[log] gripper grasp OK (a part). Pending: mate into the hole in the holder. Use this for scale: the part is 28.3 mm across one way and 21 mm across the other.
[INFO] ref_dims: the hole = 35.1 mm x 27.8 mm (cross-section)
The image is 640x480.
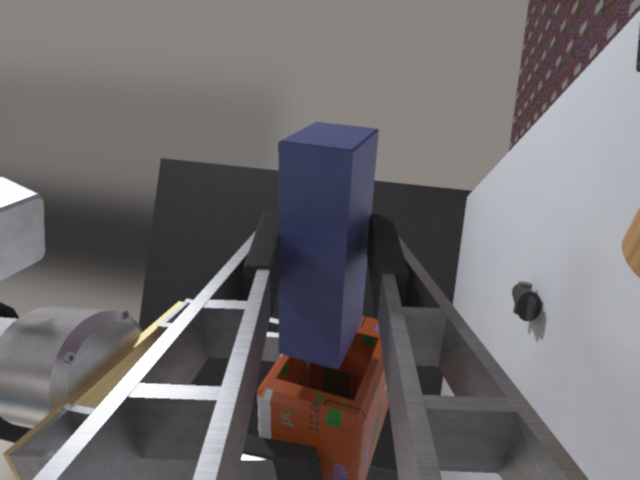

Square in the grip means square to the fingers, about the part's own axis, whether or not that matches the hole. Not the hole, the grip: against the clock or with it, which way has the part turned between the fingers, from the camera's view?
with
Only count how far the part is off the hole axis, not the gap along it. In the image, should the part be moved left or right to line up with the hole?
Right
